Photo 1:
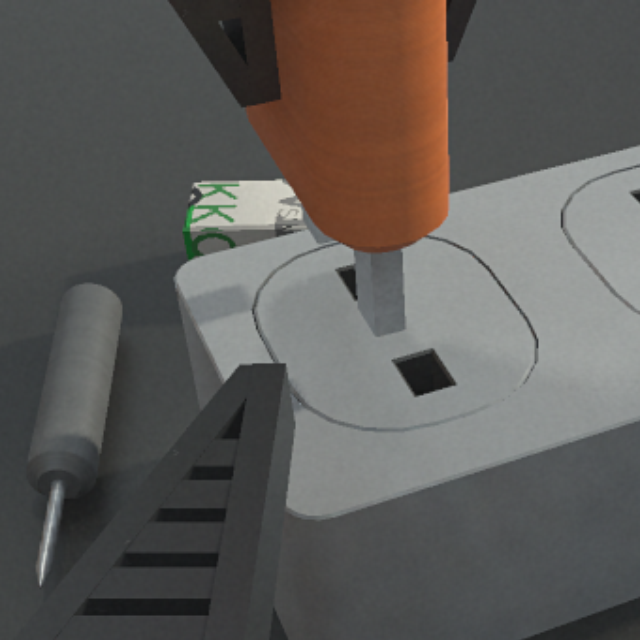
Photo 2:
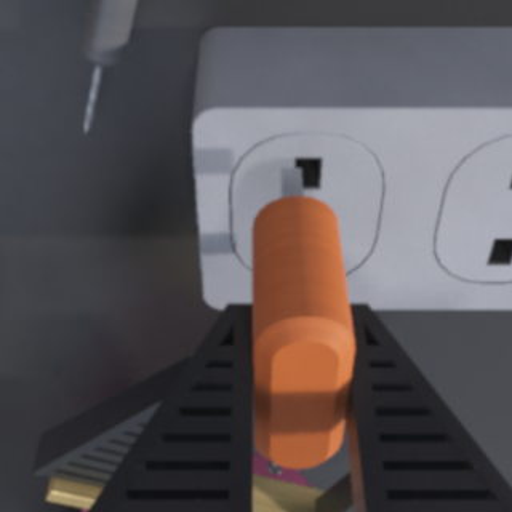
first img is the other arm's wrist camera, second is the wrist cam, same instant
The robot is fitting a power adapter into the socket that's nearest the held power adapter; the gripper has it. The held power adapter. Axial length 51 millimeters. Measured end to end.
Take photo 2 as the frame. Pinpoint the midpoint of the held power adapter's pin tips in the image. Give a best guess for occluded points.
(288, 222)
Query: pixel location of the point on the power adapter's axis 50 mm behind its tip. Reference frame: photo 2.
(301, 407)
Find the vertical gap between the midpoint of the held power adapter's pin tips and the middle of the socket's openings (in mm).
7.0 mm
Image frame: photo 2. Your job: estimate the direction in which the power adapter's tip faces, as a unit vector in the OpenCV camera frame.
[-0.02, -0.75, 0.67]
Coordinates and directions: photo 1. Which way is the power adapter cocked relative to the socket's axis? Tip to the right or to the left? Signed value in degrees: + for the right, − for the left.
-1
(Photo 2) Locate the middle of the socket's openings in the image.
(305, 214)
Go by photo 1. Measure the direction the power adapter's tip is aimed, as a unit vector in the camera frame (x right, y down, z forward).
[-0.01, 0.73, 0.68]
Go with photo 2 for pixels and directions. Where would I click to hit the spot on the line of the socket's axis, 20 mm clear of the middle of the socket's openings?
(309, 275)
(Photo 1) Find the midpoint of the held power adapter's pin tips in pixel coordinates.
(351, 275)
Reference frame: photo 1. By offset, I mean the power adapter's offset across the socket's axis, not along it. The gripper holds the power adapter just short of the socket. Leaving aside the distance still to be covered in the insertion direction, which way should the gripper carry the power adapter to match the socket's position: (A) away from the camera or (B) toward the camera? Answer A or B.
B
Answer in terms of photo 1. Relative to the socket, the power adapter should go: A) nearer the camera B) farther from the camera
A
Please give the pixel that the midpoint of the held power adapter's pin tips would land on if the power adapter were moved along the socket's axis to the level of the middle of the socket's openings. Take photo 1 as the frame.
(355, 317)
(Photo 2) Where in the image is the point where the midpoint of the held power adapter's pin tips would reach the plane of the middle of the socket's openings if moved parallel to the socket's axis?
(287, 202)
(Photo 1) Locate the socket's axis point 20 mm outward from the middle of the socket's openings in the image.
(383, 196)
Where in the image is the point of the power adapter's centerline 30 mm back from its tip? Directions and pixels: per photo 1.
(336, 65)
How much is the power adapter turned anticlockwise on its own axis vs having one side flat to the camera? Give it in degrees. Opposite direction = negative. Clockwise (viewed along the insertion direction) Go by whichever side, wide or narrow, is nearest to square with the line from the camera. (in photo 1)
18
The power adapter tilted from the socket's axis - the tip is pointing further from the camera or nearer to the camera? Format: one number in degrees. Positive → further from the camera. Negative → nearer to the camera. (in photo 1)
0
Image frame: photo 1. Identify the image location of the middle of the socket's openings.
(392, 324)
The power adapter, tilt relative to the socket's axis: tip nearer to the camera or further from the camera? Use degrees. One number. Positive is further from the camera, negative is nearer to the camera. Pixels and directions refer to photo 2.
0
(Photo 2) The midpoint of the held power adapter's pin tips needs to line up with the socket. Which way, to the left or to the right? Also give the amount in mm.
right, 3.7 mm
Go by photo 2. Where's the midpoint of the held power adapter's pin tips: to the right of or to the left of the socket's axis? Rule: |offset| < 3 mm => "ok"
left
